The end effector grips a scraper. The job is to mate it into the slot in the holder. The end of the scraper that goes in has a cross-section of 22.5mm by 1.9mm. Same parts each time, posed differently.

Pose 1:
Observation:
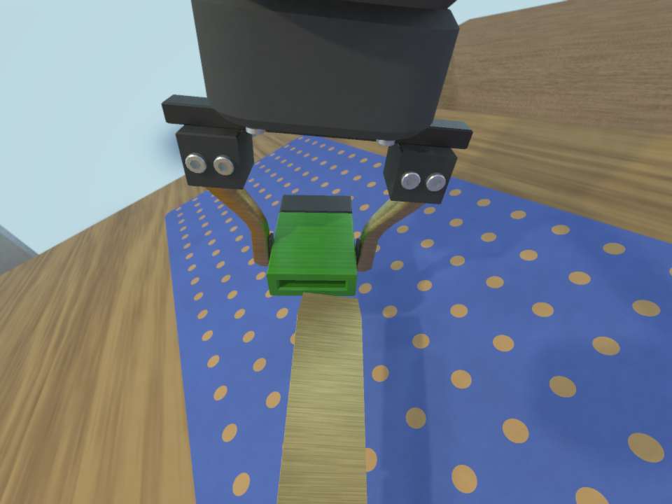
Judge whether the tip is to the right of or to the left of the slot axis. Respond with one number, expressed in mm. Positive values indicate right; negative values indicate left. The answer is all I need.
7
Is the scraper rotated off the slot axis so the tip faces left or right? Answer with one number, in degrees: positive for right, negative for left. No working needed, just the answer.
2
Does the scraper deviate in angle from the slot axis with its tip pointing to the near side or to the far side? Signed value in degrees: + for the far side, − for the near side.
-9
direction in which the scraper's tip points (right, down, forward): [0.02, -0.79, 0.61]
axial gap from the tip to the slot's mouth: 5 mm

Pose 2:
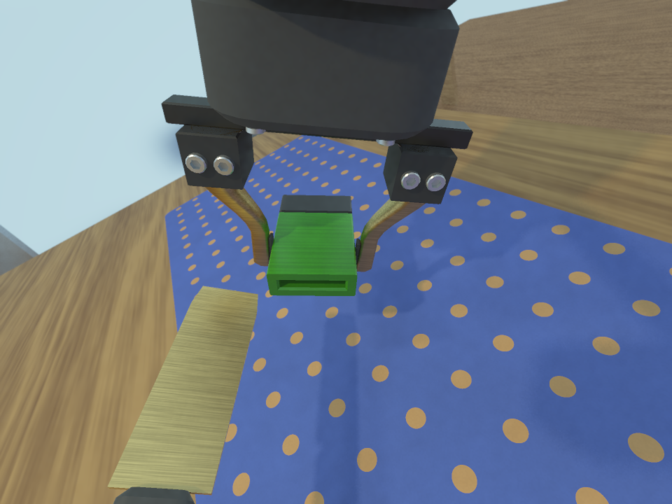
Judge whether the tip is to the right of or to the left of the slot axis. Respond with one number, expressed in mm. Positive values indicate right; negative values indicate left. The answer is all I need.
-29
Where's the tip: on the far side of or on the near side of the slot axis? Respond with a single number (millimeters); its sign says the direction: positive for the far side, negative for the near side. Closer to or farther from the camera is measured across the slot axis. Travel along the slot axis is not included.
9
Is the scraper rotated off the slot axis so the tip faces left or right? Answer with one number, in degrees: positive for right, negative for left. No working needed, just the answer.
2
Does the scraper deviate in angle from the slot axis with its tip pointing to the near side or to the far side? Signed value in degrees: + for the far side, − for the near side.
1
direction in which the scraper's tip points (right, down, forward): [0.01, -0.67, 0.74]
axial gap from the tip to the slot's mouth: 1 mm
